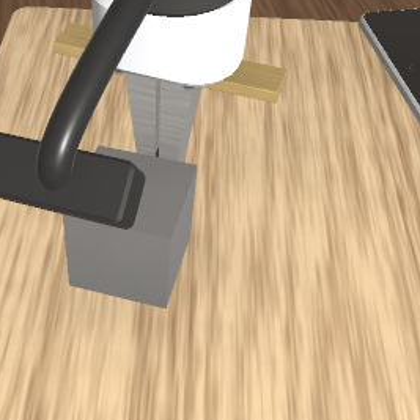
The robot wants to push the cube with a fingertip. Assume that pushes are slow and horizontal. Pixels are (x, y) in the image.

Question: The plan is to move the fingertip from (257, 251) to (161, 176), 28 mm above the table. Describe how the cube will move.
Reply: It slides, and turns counterclockwise by about 40° (seen from above).
